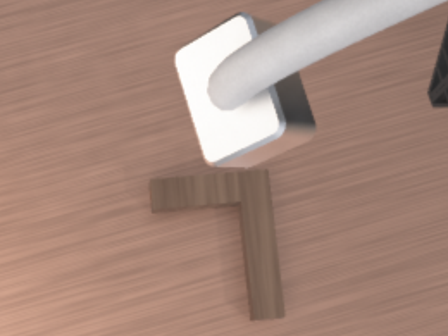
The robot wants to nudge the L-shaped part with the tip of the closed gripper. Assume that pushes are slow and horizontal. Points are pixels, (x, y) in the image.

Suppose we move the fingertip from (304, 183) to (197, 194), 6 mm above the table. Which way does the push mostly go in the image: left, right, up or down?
left

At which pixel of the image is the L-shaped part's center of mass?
(234, 225)

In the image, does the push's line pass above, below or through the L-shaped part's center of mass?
Above it

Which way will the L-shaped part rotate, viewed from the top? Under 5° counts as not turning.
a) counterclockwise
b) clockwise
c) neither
a
